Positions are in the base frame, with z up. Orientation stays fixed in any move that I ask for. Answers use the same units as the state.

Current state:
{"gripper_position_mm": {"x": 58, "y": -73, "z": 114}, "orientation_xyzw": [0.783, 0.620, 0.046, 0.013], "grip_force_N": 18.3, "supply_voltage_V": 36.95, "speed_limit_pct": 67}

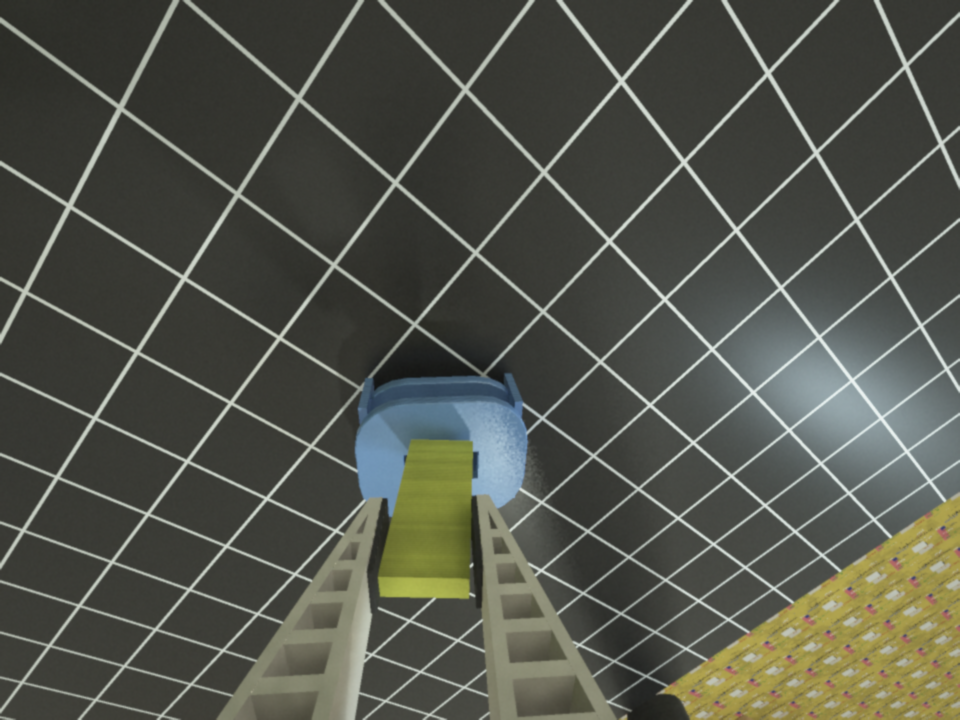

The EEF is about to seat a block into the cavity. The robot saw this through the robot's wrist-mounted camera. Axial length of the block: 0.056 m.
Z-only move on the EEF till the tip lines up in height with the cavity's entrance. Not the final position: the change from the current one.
{"x": 0, "y": 0, "z": -2}
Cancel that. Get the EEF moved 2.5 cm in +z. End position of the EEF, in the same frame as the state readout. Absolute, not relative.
{"x": 58, "y": -73, "z": 139}
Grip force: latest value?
18.3 N
